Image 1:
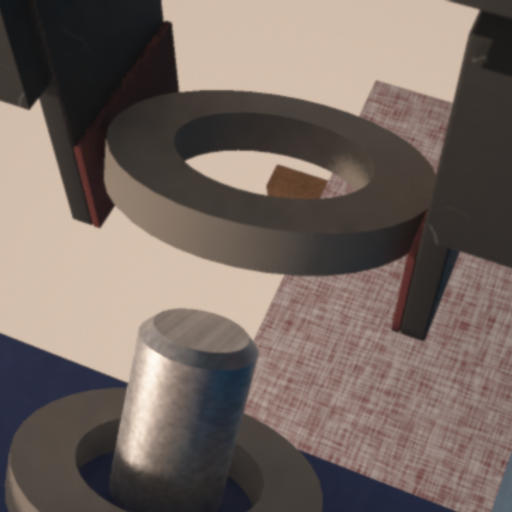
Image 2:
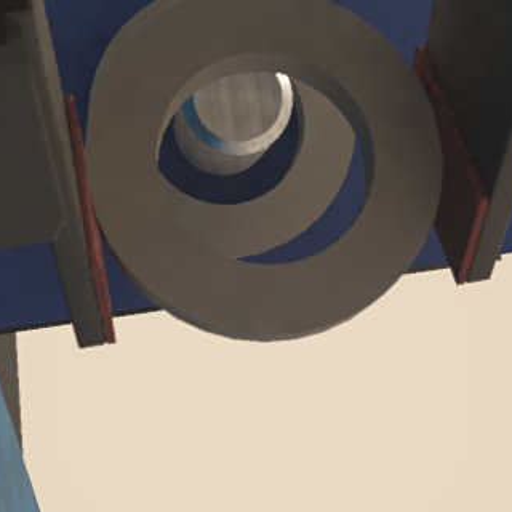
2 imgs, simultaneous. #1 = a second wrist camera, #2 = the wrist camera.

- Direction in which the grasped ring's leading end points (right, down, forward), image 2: [-0.11, 0.11, 0.99]
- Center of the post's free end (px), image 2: x=238, y=96
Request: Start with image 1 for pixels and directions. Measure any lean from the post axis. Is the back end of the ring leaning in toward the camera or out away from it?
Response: toward
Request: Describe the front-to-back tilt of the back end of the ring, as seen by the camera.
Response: Leaning toward the camera
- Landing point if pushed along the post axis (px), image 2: x=246, y=187
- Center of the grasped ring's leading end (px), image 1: x=268, y=192
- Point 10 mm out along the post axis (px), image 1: x=219, y=250
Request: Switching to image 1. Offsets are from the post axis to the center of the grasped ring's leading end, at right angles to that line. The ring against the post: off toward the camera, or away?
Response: away
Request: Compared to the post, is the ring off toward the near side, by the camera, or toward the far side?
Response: Toward the far side, 10.8 mm.
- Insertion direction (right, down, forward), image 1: [-0.23, 0.88, 0.41]
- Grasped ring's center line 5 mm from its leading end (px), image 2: x=266, y=158
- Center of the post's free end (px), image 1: x=201, y=329
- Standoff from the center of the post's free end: 15.0 mm
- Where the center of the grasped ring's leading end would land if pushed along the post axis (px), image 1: x=241, y=303
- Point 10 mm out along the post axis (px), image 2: x=247, y=79
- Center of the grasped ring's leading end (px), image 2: x=261, y=172
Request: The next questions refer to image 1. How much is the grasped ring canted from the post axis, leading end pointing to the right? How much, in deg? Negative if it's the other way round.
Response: 4
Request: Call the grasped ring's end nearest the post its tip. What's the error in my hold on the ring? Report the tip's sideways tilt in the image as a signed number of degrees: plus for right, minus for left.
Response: 4°
